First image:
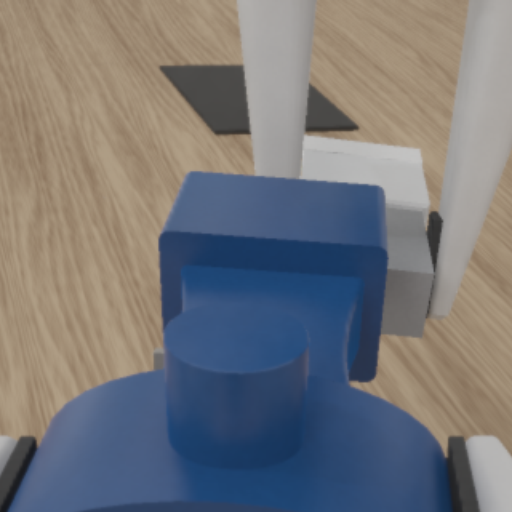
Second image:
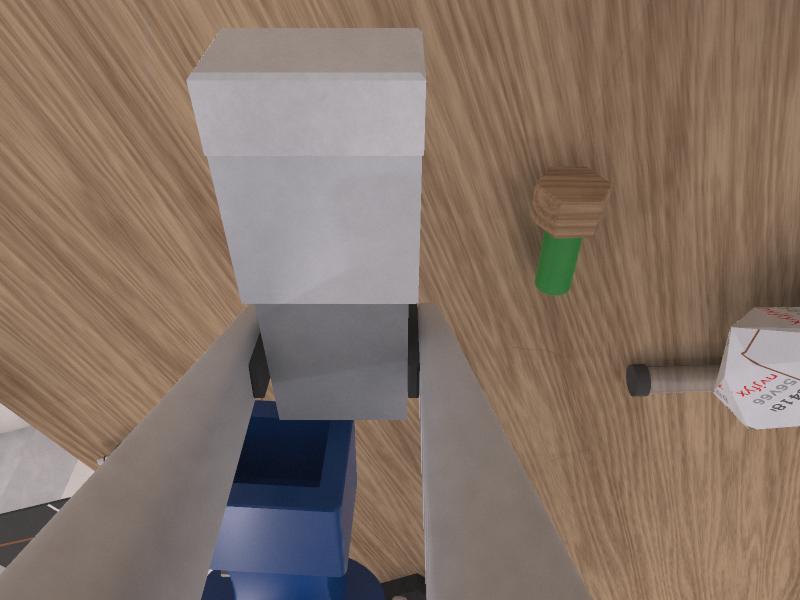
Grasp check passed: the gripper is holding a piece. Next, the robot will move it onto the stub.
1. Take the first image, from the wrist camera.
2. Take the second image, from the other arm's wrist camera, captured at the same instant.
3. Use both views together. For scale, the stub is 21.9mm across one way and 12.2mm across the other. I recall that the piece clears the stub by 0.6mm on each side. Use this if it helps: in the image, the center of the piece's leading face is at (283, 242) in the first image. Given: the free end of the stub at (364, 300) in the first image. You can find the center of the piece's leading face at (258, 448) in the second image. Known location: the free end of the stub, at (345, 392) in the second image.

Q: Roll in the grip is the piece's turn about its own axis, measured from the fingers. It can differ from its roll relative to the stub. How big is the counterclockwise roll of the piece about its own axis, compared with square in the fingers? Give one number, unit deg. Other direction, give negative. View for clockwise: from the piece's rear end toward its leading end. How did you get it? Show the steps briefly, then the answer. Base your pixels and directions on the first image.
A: Across its leading end, its midline runs from (186, 235) to (379, 250)
Square in the fingers, that would run from (186, 241) to (380, 244)
So it's rolled about 4° clockwise
Answer: -4

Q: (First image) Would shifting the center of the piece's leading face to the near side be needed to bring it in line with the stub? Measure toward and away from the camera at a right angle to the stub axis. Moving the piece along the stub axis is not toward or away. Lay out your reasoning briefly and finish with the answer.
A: The first image: leading end at (283, 242), stub at (364, 300)
The second image: leading end at (258, 448), stub at (345, 392)
Let g be the gap along the axis, d the offset away from the first image's camera, and s the offset to the right in the first image
s ≈ -13.5 mm
In the first image it looks -9.8 mm out along the axis: 0.44 g + 0.89 d + 0.08 s = -9.8
In the second image it looks 7.9 mm out along the axis: 0.64 g - 0.75 d + 0.17 s = 7.9
Solving: g = 2.8 mm, d = -11.2 mm
Answer: no

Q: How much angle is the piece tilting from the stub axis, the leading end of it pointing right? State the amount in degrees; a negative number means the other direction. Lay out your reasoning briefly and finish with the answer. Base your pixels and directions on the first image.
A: Leading end at (283, 242)
50 mm back along its center line: (255, 412)
If it were straight, that would be at (265, 413)
The difference has a component of 10.1 px left
At about 8.45 px/mm, that's 10.1 / 8.45 = 1.2 mm
Its rear end leans asin(1.2 / 50) = 1° that way, so its leading end points right
Answer: 1

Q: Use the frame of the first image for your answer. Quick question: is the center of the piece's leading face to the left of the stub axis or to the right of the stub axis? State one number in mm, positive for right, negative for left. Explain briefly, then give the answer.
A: Leading end at (283, 242), stub at (364, 300)
Gap along the axis ≈ 3.0 mm
Pushed straight on, it lands at (284, 235)
Its miss has a component of 81.5 px left
Scale that way ≈ 6.01 px/mm
Offset = 81.5 / 6.01 = 13.6 mm
Answer: -13.6

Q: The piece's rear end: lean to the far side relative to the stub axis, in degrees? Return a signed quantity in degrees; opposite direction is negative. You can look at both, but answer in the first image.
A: 0

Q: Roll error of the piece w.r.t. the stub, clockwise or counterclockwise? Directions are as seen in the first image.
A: counterclockwise

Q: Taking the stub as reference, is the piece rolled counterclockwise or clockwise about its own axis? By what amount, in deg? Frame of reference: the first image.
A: 3° counterclockwise
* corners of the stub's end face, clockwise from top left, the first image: (303, 259), (434, 273), (422, 338), (297, 325)
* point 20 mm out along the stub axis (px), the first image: (367, 358)
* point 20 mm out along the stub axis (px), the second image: (351, 456)
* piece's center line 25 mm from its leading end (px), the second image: (274, 522)
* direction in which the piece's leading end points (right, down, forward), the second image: [0.02, -0.75, -0.67]
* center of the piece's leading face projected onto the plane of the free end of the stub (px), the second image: (255, 438)

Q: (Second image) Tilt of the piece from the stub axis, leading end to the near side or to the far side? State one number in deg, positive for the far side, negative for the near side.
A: 0
